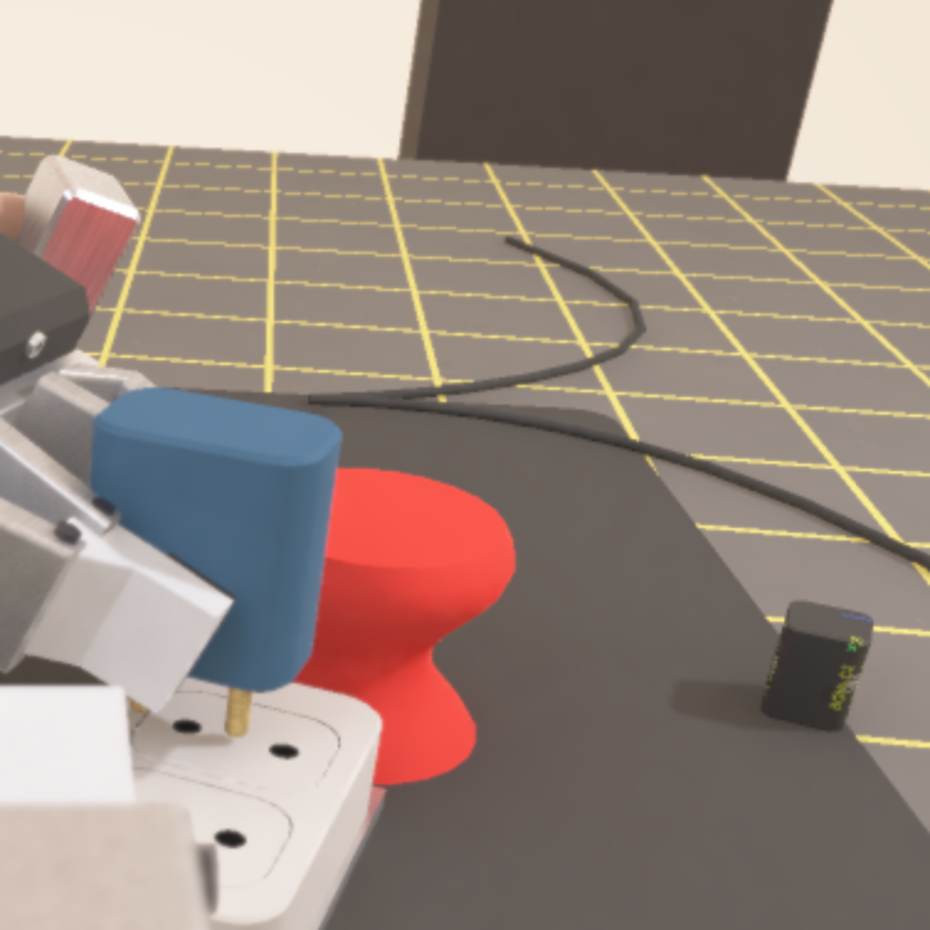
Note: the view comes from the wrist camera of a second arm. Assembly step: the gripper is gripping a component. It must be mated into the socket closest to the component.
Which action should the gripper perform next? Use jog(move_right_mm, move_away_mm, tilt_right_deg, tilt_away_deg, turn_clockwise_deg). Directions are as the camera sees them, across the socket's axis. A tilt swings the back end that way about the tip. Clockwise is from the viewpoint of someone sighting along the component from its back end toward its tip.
jog(9.1, -2.1, 0, 0, -1)

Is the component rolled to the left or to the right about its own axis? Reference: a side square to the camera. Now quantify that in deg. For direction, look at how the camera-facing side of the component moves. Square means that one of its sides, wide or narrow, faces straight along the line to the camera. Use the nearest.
Left, 17 degrees

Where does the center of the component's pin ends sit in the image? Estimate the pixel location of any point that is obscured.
(187,720)

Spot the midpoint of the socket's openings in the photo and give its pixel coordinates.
(235,738)

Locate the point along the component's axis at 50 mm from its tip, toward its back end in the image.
(212,472)

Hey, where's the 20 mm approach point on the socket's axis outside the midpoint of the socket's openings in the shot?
(246,644)

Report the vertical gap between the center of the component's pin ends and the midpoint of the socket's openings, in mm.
1.6 mm

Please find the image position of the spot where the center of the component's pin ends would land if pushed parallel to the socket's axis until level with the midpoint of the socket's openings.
(186,727)

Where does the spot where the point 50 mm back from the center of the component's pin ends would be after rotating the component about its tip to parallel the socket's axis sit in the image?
(212,472)

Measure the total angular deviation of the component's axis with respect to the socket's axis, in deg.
0 degrees
